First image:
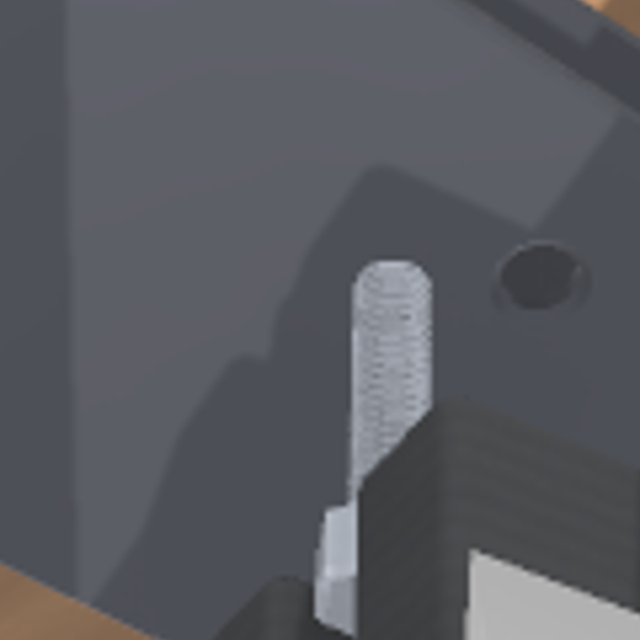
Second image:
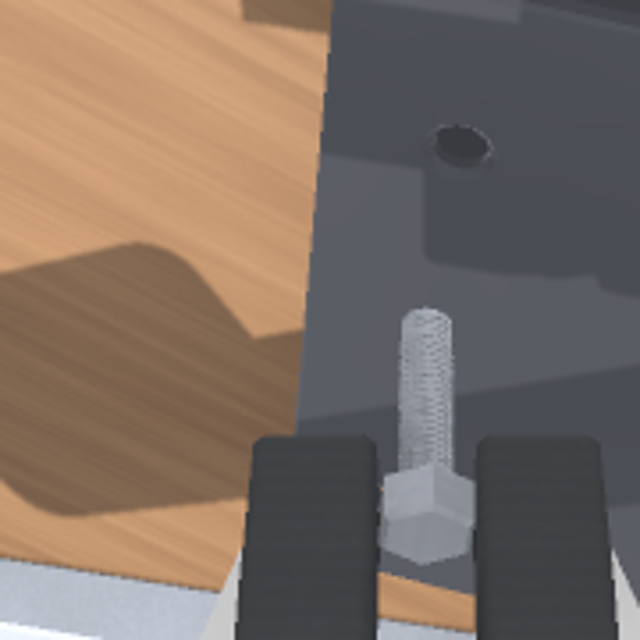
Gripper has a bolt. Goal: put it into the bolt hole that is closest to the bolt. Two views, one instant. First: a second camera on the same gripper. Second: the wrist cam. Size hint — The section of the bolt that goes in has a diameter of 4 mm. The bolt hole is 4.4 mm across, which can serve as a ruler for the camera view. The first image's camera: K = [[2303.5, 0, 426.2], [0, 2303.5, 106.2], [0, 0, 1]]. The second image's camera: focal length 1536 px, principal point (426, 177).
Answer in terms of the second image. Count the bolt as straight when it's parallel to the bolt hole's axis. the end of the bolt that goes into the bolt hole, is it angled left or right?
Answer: left
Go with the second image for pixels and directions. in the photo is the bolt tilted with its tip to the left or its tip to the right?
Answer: left
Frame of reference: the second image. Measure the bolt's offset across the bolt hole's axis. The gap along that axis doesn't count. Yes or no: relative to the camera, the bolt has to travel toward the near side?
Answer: Yes
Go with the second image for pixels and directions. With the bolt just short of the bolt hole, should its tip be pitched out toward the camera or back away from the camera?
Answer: Out toward the camera
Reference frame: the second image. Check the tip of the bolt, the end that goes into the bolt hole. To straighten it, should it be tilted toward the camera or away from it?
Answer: Toward the camera
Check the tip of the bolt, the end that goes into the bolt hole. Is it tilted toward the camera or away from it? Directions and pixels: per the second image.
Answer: Away from it
